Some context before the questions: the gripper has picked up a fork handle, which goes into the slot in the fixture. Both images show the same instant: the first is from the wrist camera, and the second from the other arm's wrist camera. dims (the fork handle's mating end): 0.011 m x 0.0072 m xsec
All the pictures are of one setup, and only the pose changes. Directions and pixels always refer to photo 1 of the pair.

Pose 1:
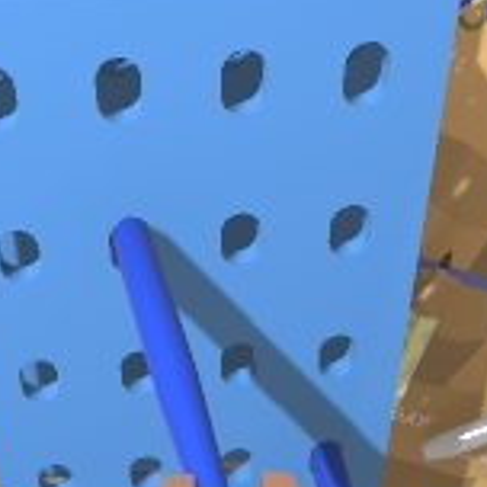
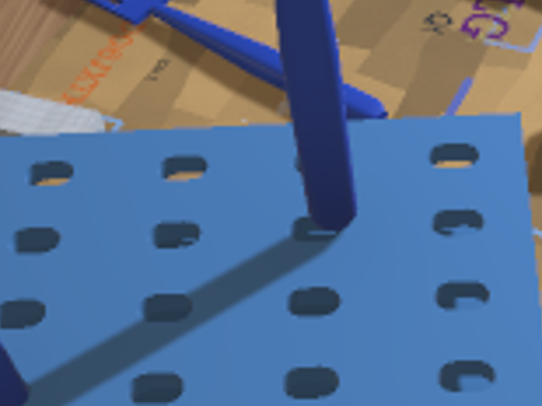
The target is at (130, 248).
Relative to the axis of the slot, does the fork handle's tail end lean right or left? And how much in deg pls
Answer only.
6° right
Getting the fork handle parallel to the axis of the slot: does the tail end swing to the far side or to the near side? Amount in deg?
0°
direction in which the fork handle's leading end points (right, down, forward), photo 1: [-0.21, -0.68, 0.70]

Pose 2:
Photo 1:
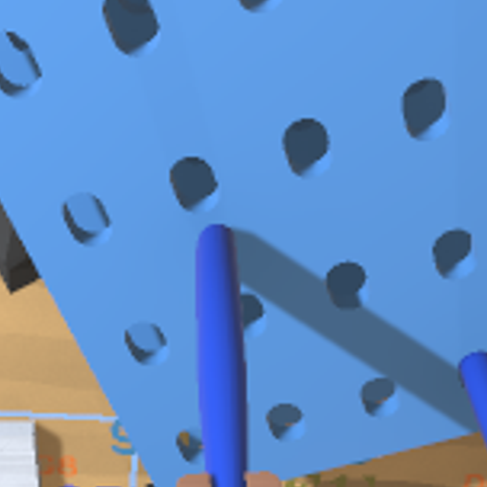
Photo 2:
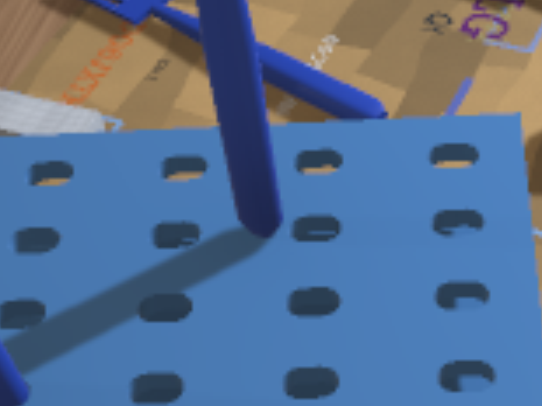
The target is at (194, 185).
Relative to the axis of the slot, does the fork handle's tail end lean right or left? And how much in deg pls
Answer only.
0°
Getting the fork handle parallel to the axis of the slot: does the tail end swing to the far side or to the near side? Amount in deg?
1° to the far side
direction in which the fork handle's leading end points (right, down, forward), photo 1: [-0.01, -0.67, 0.74]

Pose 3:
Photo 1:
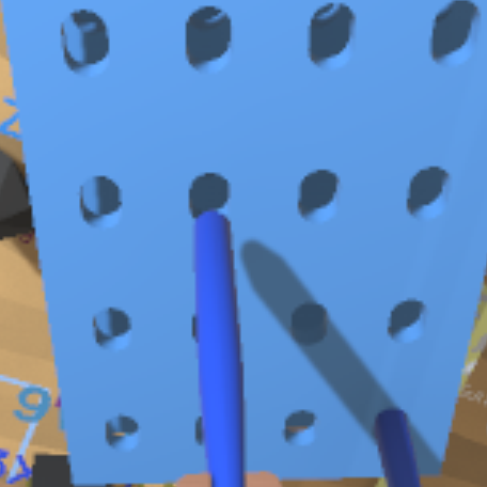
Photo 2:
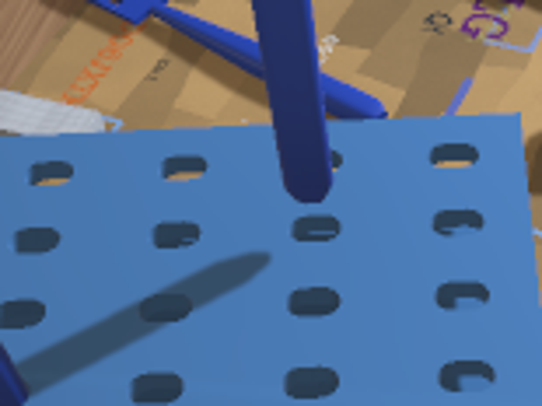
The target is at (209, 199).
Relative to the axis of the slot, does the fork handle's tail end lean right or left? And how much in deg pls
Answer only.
0°
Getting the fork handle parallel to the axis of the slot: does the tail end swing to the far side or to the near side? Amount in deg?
0°
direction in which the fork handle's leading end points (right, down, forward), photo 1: [-0.02, -0.70, 0.71]

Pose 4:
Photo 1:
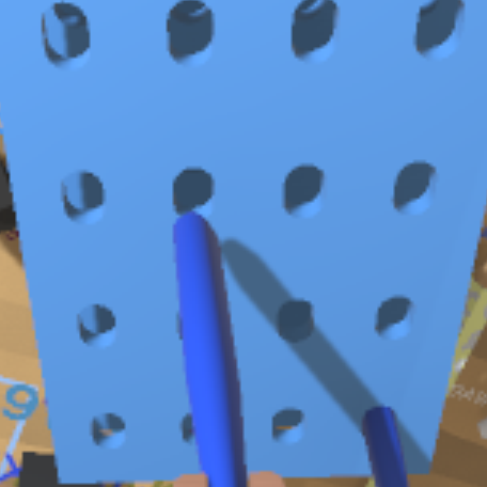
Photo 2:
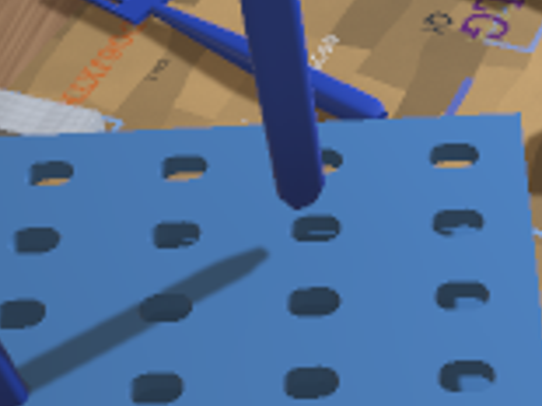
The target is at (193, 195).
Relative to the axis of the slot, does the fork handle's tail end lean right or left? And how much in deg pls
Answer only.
2° right
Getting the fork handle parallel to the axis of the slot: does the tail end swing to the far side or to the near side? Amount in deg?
0°
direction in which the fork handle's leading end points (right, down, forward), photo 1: [-0.06, -0.70, 0.71]
